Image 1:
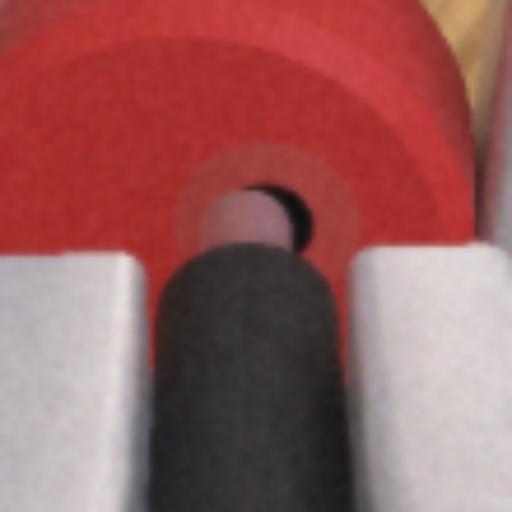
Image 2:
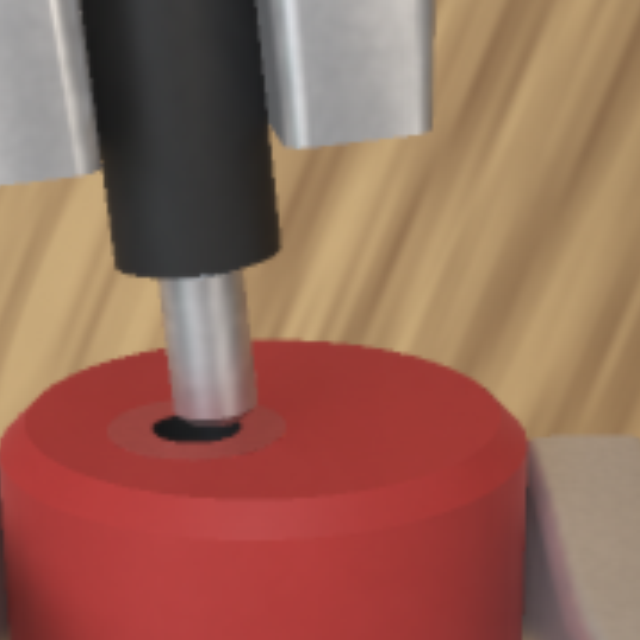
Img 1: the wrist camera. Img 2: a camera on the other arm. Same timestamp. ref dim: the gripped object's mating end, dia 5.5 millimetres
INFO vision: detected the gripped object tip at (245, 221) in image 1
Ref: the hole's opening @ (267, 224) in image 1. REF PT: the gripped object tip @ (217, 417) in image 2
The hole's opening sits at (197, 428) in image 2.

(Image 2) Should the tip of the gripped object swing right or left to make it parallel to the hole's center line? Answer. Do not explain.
Left
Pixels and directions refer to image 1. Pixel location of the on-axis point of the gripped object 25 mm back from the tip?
(250, 469)
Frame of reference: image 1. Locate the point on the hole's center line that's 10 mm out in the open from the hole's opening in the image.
(255, 311)
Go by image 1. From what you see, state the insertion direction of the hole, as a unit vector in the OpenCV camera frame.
[0.06, -0.45, 0.89]
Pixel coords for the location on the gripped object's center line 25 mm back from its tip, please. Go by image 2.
(172, 36)
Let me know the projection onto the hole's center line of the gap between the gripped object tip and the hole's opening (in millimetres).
1.0 mm
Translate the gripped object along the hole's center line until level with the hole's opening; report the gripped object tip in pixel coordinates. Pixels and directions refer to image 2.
(217, 431)
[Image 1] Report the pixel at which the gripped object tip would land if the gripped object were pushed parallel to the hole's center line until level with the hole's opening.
(246, 213)
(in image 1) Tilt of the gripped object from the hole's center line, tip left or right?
Left
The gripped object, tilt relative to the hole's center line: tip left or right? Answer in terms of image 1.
Left
